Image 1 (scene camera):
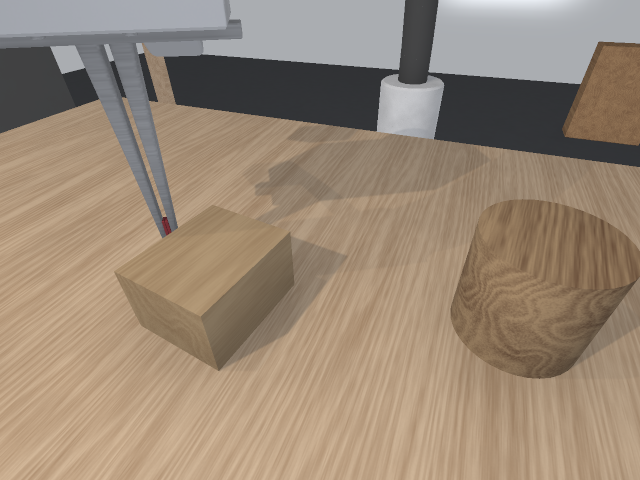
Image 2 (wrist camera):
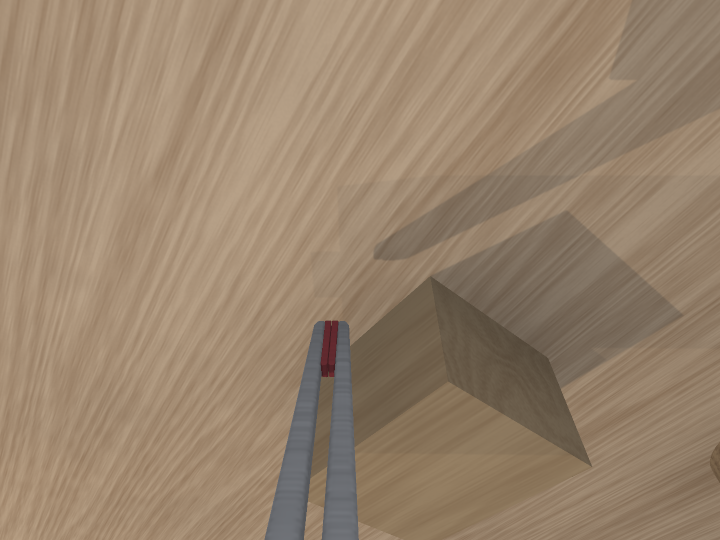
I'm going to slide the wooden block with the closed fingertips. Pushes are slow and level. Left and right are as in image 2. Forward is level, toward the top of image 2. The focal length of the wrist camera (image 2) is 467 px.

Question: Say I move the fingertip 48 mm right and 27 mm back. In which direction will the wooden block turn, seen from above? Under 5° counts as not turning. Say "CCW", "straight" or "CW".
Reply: CW

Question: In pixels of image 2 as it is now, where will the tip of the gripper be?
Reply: [490, 393]

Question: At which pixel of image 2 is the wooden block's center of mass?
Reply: [427, 421]

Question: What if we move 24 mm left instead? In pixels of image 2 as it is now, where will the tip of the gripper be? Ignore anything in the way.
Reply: [244, 325]

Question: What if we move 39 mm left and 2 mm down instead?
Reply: [194, 321]

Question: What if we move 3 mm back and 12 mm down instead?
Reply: [335, 307]

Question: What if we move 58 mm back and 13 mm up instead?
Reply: [336, 482]

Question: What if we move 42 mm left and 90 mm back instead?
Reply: [234, 492]
